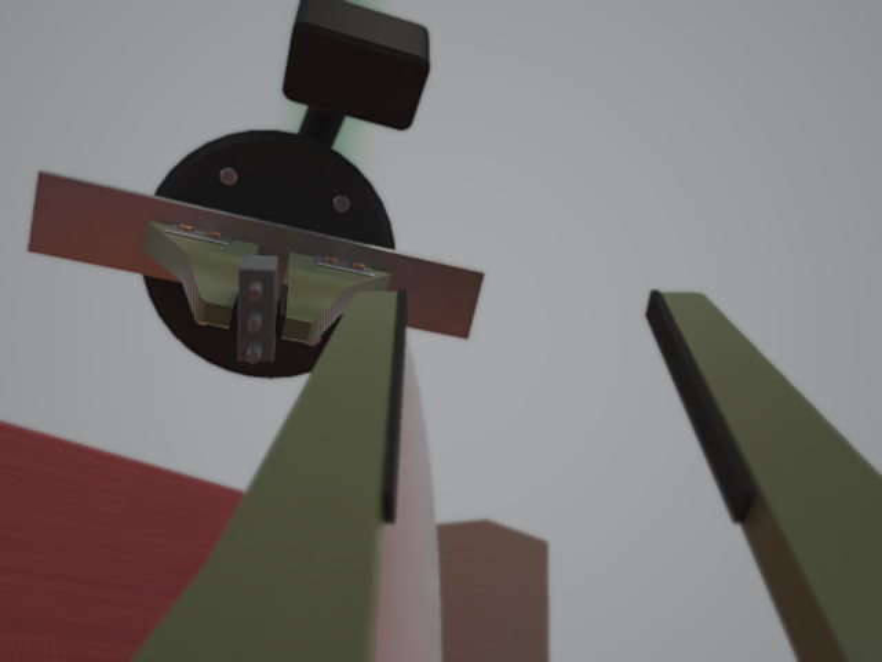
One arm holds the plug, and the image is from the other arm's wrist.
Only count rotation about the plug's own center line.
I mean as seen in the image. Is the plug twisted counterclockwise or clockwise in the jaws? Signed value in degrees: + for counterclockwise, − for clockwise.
10
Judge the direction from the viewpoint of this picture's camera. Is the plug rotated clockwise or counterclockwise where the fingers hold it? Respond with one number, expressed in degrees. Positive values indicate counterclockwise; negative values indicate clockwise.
10
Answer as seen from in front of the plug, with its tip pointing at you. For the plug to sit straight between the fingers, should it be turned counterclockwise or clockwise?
clockwise
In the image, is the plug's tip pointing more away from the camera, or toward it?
toward
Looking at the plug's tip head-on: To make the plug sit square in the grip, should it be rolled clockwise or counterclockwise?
clockwise
